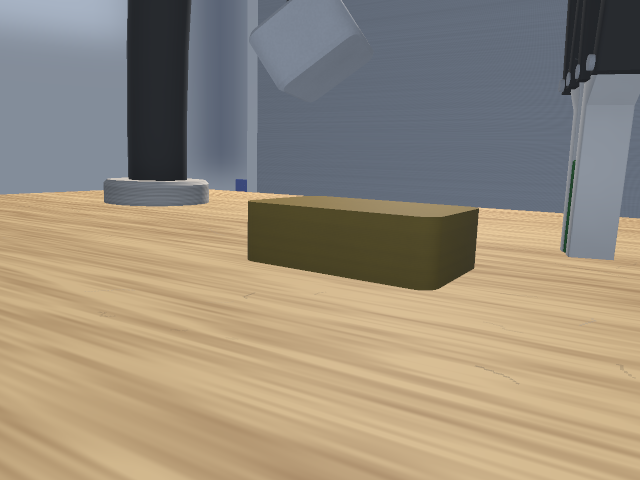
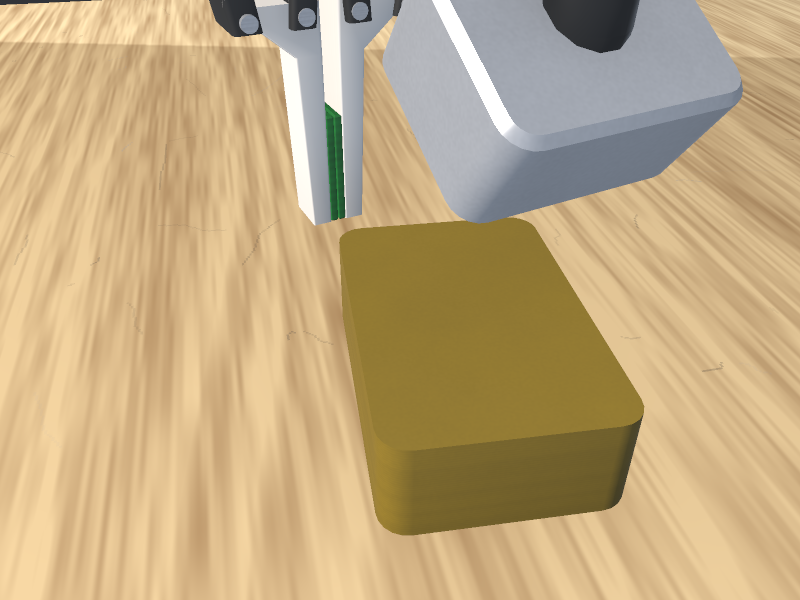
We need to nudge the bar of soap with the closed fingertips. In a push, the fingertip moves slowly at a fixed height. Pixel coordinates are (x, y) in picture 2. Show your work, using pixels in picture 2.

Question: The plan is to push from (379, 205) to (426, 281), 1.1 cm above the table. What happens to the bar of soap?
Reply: Center of mass: (466, 350)
Looking along the push, its line passes 0.1 cm left of the center of mass.
That leaves almost no lever to turn it.
Answer: It slides along with almost no turn.
